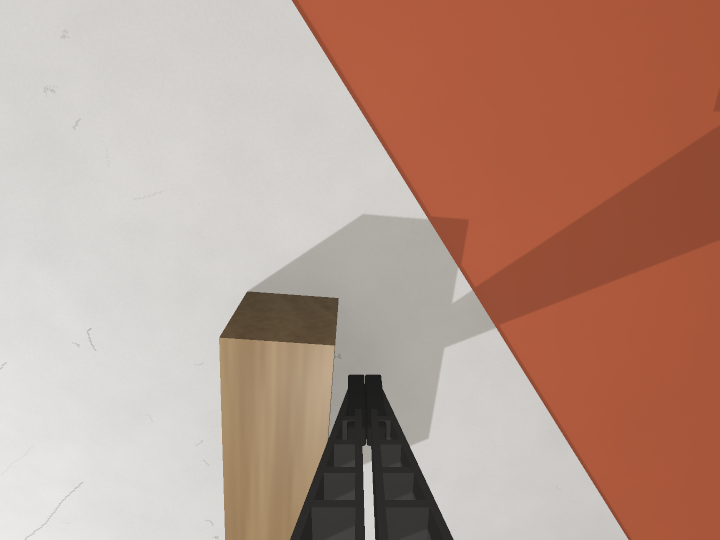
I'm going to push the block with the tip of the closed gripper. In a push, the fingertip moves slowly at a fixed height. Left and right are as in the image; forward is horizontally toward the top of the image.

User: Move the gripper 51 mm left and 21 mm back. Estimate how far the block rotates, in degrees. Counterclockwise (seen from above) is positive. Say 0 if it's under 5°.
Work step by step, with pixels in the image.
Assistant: The push goes from [364, 382] to [244, 424].
In the image, it goes mostly left.
The center of mass is at [282, 423]. Projected to the push's height, it's at [287, 405].
The push's line passes through the center of mass.
Pushing left, through the center of mass, slides it with almost no turn.
Answer: 0
